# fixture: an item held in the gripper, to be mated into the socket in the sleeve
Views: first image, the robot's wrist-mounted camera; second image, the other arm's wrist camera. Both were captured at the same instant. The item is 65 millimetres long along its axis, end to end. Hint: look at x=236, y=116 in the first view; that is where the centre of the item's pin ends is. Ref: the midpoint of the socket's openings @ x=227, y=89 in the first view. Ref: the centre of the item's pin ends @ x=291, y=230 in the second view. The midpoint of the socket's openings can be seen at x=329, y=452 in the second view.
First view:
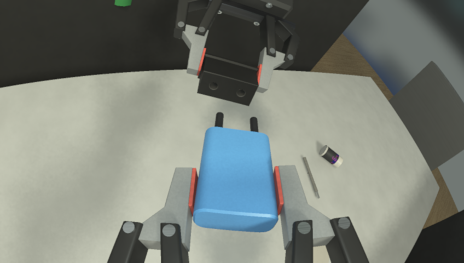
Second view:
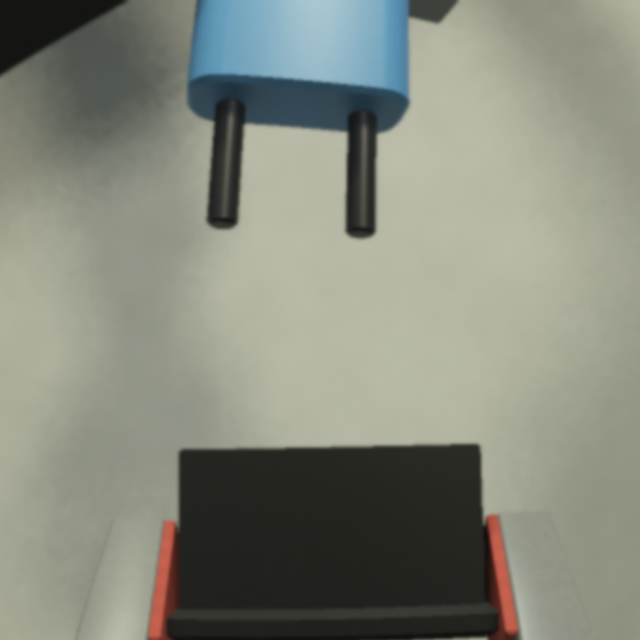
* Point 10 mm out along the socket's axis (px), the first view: x=227, y=98
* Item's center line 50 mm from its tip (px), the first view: x=235, y=191
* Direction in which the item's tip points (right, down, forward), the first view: [0.02, -0.65, 0.76]
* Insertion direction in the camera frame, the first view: [-0.01, -0.70, 0.71]
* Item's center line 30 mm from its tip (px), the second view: x=300, y=43
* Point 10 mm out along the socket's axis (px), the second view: x=328, y=378
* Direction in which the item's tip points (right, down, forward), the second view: [-0.03, 1.00, -0.07]
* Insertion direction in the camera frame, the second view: [0.02, 0.99, -0.12]
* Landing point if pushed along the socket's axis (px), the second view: x=294, y=450
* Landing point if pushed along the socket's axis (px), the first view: x=235, y=86
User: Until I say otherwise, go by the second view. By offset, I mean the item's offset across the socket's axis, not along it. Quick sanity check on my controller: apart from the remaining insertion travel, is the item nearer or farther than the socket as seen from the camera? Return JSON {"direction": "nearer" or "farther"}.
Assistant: {"direction": "nearer"}
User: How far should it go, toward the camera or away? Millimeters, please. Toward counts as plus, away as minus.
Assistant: -3.7 mm
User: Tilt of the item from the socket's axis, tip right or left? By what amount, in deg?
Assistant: Left, 3 degrees
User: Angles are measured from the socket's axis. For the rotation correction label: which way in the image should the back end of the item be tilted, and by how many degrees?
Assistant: Left, 3°
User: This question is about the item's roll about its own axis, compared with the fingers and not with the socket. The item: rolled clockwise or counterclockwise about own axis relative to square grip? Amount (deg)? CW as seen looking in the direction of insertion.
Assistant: Clockwise, 10 degrees
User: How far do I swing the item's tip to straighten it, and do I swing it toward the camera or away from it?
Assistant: 3°, toward the camera
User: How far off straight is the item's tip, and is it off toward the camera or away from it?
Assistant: 3°, away from the camera
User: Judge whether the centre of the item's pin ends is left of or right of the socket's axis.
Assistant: Left
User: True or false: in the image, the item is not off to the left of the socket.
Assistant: False
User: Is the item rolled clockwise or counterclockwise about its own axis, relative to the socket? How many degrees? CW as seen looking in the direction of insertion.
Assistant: Counterclockwise, 9 degrees
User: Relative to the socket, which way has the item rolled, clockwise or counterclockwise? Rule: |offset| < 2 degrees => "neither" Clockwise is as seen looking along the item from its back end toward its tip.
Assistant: Counterclockwise
